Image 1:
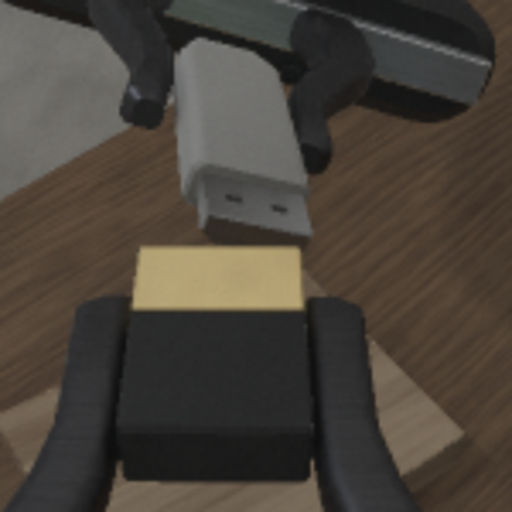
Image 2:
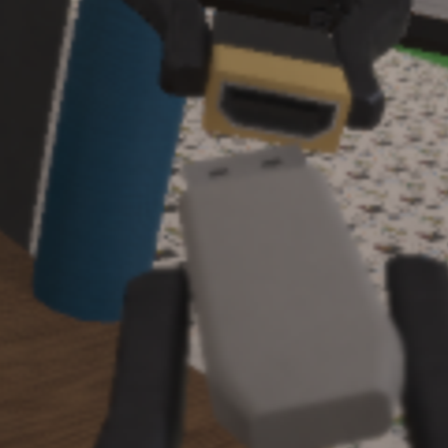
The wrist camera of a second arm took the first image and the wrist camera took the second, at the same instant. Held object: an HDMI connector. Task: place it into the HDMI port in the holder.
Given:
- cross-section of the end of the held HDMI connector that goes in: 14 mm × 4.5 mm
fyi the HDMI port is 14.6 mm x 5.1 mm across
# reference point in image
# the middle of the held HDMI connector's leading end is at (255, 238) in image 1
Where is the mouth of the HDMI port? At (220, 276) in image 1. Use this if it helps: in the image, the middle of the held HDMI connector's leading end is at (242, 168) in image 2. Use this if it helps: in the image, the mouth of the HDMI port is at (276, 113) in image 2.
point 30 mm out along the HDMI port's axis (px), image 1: (225, 134)
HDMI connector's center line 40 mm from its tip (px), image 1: (226, 80)
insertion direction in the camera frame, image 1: [0.01, 0.51, -0.86]
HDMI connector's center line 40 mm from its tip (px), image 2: (304, 372)
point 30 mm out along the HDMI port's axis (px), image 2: (293, 225)
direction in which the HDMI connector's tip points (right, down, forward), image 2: [-0.18, -0.36, 0.91]
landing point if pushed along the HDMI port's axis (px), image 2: (240, 131)
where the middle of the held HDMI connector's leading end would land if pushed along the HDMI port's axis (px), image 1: (255, 298)
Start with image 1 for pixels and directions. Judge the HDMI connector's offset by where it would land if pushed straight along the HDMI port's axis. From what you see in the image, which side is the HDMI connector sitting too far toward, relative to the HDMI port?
The right
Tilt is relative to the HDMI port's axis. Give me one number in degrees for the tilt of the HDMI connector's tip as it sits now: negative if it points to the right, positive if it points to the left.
-6.2°
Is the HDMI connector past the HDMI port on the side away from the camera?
Yes
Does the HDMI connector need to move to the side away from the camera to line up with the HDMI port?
No
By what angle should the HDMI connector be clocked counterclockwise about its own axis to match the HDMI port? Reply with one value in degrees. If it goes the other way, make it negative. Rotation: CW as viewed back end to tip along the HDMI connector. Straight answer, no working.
-19.8
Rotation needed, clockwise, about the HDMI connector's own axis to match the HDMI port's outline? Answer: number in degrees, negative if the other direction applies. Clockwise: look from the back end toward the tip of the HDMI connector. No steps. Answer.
19.8
